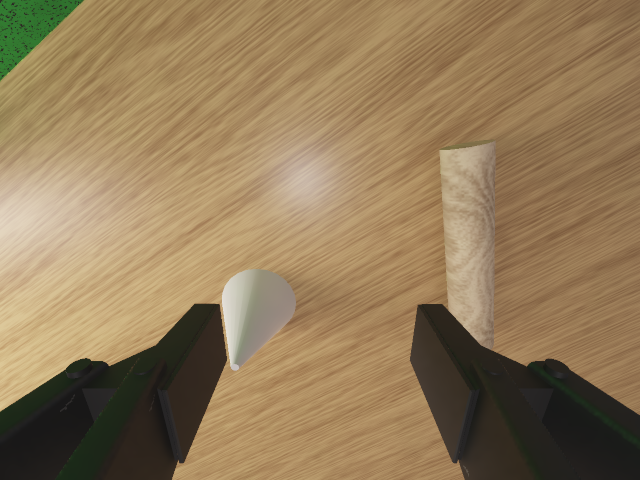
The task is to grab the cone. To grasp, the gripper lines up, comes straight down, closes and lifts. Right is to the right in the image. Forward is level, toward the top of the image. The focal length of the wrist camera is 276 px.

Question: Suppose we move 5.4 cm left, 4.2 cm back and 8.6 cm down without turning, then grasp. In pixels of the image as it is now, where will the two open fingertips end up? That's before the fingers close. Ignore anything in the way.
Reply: (193, 302) and (289, 302)

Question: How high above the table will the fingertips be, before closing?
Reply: 5.8 cm

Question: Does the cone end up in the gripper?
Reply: No.

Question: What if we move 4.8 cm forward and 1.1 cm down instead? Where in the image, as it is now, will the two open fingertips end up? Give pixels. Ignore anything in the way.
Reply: (217, 191) and (418, 192)

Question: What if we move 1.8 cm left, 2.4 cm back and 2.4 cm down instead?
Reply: (206, 343) and (351, 343)

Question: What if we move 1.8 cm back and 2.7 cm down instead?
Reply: (246, 327) and (390, 327)

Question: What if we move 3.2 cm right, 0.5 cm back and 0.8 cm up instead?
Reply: (315, 362) and (516, 362)
